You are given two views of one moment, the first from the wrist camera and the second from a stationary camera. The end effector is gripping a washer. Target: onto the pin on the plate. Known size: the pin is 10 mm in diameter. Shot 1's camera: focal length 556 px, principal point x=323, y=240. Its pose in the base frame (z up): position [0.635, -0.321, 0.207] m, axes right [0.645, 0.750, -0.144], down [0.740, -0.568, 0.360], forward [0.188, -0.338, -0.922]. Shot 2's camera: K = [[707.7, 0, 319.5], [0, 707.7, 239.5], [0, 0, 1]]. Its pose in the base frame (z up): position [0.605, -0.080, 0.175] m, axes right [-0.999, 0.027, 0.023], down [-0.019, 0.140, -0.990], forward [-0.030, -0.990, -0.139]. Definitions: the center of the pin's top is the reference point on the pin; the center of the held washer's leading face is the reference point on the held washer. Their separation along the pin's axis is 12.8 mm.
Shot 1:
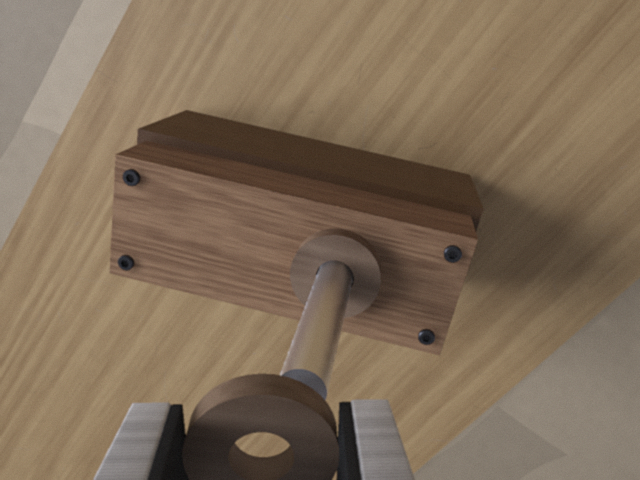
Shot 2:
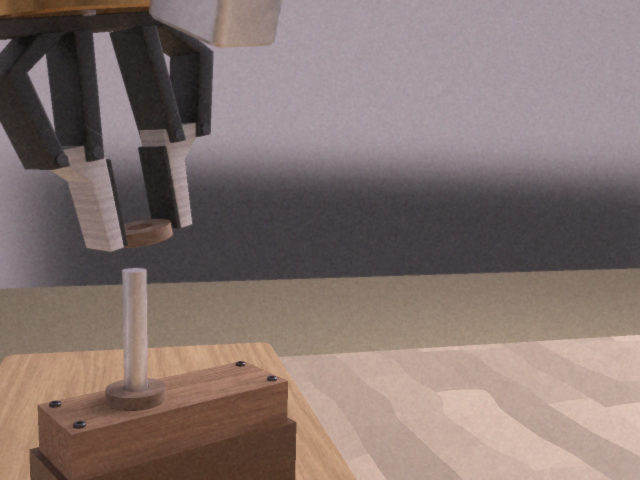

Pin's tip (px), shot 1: x=301, y=390
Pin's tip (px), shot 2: x=134, y=270

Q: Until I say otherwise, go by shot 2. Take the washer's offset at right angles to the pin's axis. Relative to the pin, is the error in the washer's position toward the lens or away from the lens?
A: Away from the lens

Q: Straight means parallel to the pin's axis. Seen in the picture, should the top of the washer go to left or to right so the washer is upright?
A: right

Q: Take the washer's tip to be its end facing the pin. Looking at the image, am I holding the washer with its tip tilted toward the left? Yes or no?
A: No
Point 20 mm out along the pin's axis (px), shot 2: x=133, y=223
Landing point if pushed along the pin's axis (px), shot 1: x=279, y=388
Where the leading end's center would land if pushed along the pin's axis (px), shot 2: x=142, y=269

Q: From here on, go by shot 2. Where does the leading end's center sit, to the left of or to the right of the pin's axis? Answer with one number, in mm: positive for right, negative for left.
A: 4

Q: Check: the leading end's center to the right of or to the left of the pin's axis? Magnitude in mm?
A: 4 mm right

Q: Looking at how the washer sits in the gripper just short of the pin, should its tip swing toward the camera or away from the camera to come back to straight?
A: Its tip should swing 5° toward the camera.
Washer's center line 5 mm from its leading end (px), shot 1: x=261, y=454
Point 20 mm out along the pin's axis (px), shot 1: x=279, y=466
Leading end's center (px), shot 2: x=142, y=239
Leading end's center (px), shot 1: x=263, y=433
